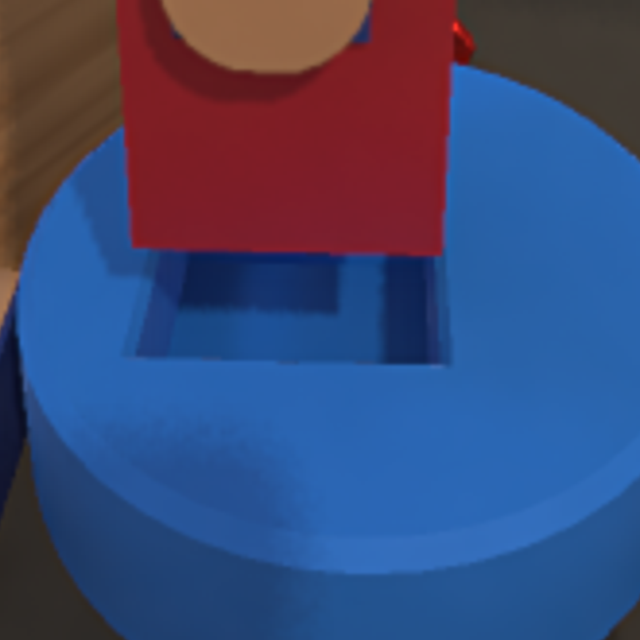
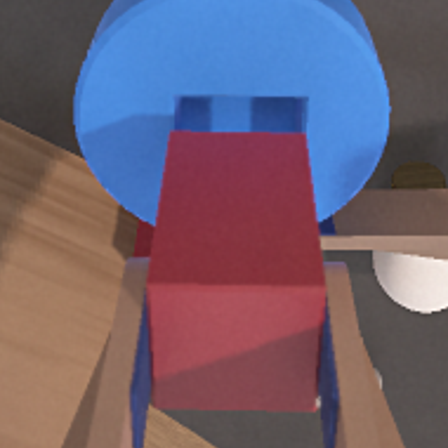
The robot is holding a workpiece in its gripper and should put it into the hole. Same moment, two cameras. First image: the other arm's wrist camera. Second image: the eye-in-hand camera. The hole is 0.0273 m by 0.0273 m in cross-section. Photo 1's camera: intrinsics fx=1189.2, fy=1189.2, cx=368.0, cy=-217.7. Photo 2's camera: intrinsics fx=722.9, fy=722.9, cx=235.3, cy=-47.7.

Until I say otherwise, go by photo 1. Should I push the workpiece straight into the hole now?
Yes. It's lined up and straight, so guide it straight in.
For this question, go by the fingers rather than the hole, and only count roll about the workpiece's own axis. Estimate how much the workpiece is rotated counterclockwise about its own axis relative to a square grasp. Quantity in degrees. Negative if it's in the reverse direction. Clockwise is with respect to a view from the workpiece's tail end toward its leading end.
0
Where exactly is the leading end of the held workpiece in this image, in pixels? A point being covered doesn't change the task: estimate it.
(297, 157)
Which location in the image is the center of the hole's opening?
(298, 243)
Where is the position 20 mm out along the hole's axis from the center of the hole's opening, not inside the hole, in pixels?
(297, 72)
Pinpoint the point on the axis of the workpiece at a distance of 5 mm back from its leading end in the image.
(297, 114)
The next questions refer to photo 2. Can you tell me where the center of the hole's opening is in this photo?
(237, 152)
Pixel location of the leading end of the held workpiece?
(237, 184)
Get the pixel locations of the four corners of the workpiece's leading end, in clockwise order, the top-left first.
(173, 131), (302, 133), (297, 234), (176, 232)
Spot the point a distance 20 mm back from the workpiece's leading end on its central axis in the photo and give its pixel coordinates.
(236, 260)
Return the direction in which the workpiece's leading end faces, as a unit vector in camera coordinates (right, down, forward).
[0.01, -0.38, 0.93]
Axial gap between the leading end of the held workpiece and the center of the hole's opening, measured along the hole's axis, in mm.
10 mm
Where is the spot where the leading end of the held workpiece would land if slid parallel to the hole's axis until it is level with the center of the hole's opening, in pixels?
(237, 152)
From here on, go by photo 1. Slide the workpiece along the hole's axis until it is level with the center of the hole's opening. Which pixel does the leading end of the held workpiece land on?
(298, 243)
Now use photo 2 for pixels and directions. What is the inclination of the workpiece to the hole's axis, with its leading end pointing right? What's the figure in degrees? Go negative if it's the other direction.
0
